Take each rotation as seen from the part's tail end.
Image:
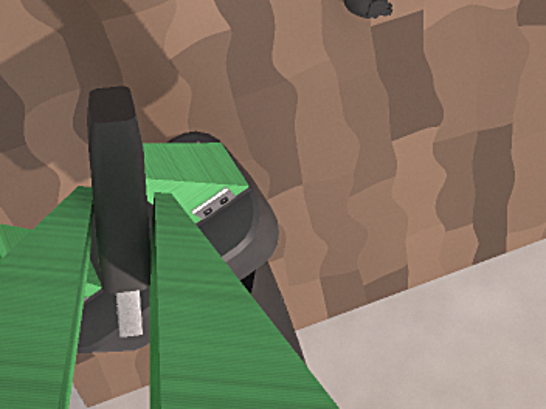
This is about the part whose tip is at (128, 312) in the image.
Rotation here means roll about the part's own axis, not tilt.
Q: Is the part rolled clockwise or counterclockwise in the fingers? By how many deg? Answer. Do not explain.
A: 7° counterclockwise
